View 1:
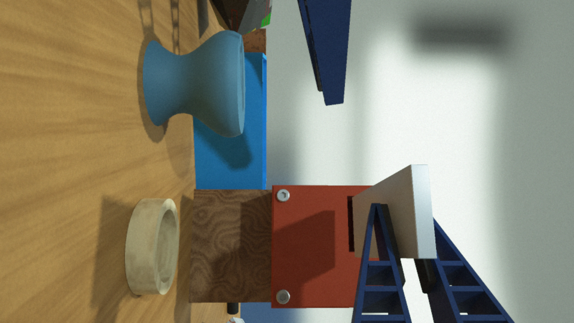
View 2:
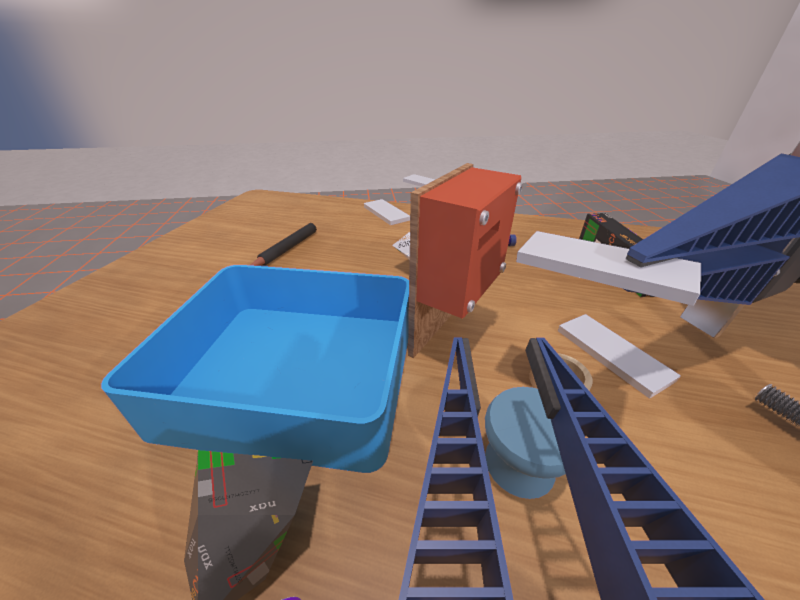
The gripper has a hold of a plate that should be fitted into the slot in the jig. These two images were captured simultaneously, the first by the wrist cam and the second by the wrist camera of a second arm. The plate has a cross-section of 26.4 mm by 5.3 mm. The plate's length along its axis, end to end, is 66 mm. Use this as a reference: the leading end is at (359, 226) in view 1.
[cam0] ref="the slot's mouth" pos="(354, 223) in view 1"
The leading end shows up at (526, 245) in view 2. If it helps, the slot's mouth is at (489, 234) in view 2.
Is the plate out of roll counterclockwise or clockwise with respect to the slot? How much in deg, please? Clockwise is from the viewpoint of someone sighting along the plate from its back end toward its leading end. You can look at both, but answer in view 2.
0 degrees
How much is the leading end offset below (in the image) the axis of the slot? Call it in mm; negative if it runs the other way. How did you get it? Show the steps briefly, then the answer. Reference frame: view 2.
Leading end at (526, 245), slot at (489, 234)
Gap along the axis ≈ 18.3 mm
Pushed straight in, it lands at (490, 236)
Its miss has a component of 1.4 px down in the image
Scale that way ≈ 2.06 px/mm
Offset = 1.4 / 2.06 = 0.7 mm
Answer: 0.7
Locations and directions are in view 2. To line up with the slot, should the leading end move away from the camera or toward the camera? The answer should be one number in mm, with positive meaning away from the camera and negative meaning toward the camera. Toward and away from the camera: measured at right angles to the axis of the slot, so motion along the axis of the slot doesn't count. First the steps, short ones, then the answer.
View 2: leading end at (526, 245), slot at (489, 234)
View 1: leading end at (359, 226), slot at (354, 223)
Let g be the gap along the axis, d the offset away from view 2's camera, and s the offset downward in view 2
s ≈ 0.7 mm
In view 2 it looks 18.3 mm out along the axis: 0.96 g + 0.28 d = 18.3
In view 1 it looks 1.8 mm across the axis (down is positive): 0.79 d - 0.61 s = 1.8
Solving: g = 18.2 mm, d = 2.8 mm
Answer: -2.8
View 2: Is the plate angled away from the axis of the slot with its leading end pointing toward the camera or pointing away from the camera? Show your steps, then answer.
If it were straight, the plate would be seen about 80° from end-on
It's seen about 77° from end-on
Its back end leans 80 - 77 = 3° toward the camera, so its leading end points away from the camera
Answer: away
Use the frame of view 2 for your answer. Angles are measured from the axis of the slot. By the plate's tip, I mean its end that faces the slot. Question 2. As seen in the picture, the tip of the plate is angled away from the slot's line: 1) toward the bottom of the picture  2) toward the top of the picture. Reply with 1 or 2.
1
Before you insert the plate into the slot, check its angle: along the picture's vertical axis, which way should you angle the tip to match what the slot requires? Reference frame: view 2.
Up
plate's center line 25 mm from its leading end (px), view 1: (377, 222)
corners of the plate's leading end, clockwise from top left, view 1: (352, 197), (363, 197), (366, 257), (354, 257)
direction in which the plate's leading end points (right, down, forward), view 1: [-0.09, 0.24, 0.97]
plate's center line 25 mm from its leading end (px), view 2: (582, 258)
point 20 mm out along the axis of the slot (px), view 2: (529, 245)
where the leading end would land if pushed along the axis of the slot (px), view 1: (350, 228)
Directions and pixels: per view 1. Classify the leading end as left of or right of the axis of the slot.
left
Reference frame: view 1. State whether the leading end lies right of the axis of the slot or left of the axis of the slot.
left
